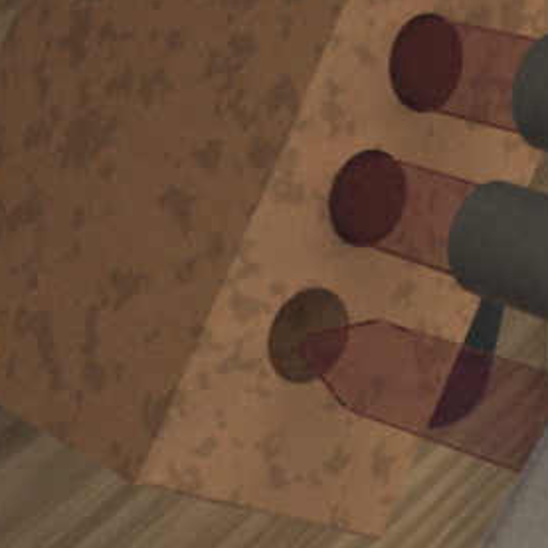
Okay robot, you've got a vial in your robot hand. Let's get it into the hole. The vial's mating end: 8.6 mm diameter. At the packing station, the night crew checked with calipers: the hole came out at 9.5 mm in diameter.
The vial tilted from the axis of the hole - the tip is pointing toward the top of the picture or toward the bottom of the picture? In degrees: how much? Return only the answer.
down, 3 deg
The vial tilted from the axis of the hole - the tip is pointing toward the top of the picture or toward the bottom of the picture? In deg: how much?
down, 3 deg
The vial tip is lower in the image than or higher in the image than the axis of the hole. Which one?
lower
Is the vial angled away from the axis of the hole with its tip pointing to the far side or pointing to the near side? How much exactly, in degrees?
near side, 3 deg
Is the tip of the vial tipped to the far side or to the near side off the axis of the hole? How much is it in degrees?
near side, 3 deg
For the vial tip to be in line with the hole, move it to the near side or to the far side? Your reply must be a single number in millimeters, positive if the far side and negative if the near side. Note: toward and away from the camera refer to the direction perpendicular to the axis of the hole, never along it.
1.8
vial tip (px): [307, 345]
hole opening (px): [309, 336]
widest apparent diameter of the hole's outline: 100 px
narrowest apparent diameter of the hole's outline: 76 px
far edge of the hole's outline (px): [343, 350]
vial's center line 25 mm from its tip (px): [518, 417]
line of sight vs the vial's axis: 45 deg
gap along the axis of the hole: 2.3 mm
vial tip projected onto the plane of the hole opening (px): [291, 339]
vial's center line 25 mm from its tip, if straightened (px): [502, 430]
